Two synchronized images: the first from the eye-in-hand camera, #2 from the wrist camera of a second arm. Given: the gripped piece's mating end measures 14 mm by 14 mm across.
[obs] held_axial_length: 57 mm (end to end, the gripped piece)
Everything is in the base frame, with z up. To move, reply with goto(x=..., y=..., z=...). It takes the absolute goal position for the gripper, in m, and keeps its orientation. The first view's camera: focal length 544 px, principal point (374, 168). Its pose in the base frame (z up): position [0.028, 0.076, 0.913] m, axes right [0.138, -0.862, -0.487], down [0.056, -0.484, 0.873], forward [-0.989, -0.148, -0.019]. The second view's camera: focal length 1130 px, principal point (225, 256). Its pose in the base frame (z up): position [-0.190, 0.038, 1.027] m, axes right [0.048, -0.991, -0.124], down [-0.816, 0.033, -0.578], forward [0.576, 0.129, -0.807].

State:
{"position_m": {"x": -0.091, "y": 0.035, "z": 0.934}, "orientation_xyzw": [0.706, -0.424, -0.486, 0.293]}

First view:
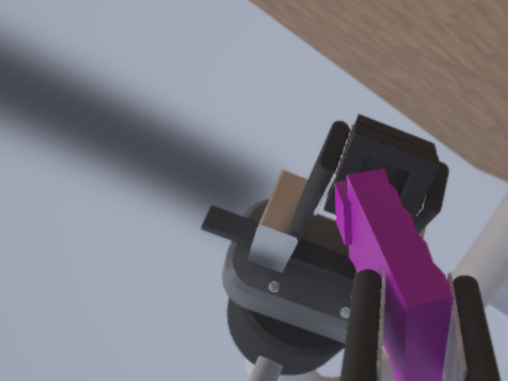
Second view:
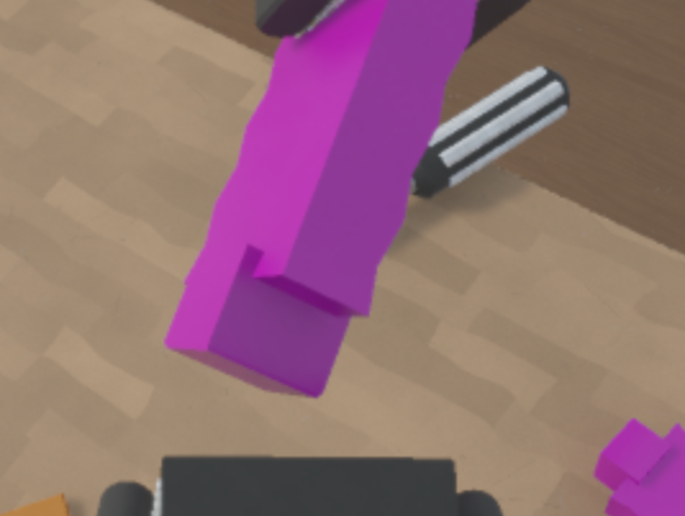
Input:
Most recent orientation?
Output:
[0.706, -0.424, -0.486, 0.293]

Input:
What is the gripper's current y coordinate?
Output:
0.035 m

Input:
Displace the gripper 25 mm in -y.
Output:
goto(x=-0.091, y=0.010, z=0.934)
